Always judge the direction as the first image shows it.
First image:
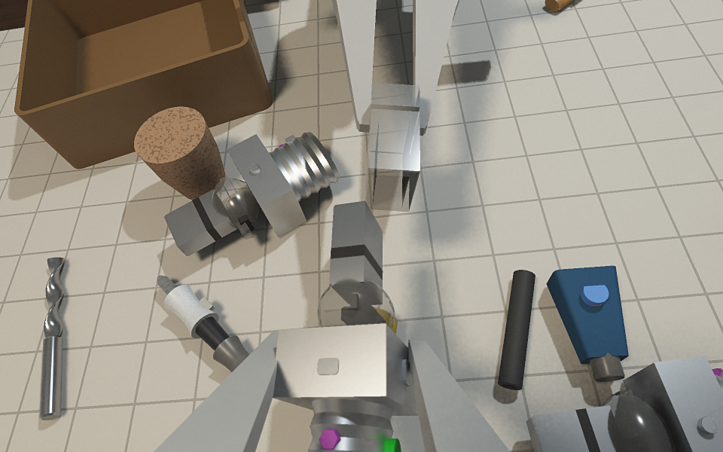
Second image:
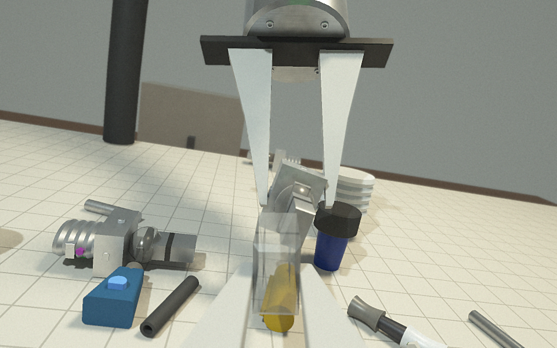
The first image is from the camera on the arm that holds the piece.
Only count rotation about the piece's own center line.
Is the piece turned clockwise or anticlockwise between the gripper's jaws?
anticlockwise
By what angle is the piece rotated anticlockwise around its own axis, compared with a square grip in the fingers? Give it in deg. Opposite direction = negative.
+19
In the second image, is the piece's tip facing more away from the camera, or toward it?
toward
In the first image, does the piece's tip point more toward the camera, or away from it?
away
